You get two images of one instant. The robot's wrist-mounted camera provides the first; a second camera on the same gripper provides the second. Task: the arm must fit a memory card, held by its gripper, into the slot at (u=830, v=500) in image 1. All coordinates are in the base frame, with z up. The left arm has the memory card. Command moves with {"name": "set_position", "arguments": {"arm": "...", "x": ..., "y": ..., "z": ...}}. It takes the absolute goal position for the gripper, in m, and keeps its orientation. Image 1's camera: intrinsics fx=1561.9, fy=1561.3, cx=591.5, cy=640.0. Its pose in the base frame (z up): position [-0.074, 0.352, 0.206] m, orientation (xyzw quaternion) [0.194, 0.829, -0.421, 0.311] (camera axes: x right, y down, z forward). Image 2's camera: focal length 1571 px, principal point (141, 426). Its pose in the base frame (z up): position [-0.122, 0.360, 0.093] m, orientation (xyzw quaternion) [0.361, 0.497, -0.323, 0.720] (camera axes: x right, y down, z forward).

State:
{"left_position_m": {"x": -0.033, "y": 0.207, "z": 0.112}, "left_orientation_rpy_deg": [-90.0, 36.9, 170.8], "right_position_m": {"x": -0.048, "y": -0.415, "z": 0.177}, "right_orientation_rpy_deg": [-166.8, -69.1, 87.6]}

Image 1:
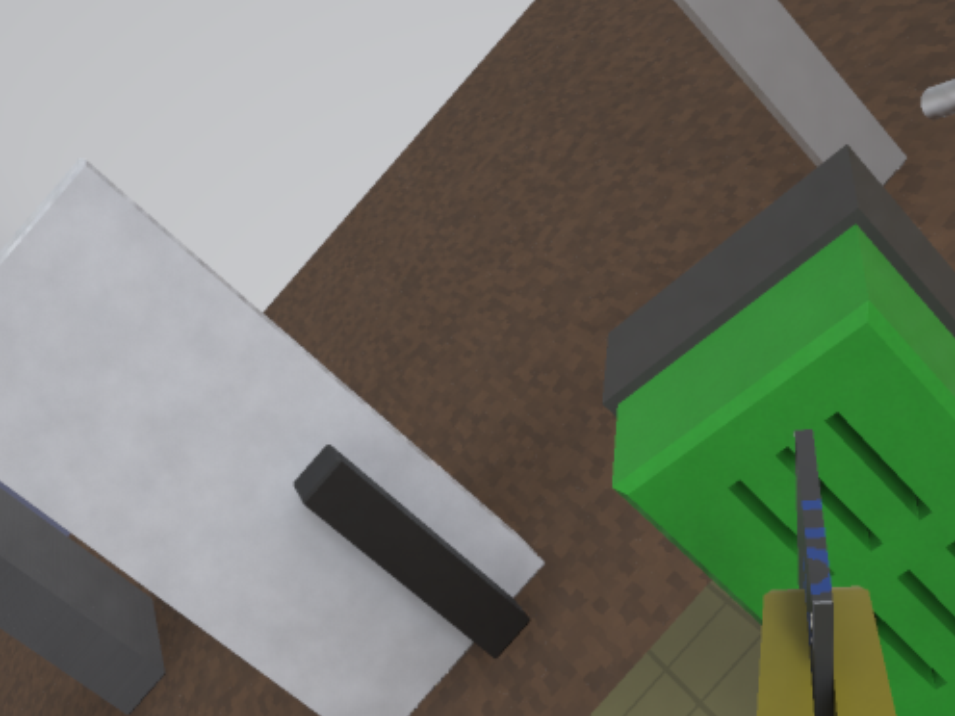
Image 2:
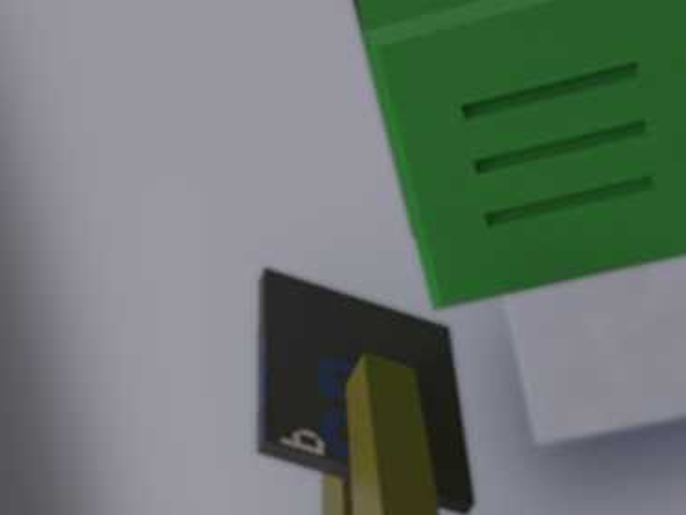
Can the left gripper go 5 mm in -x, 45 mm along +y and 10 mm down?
{"name": "set_position", "arguments": {"arm": "left", "x": -0.038, "y": 0.252, "z": 0.102}}

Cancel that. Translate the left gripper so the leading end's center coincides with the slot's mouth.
{"name": "set_position", "arguments": {"arm": "left", "x": -0.026, "y": 0.159, "z": 0.083}}
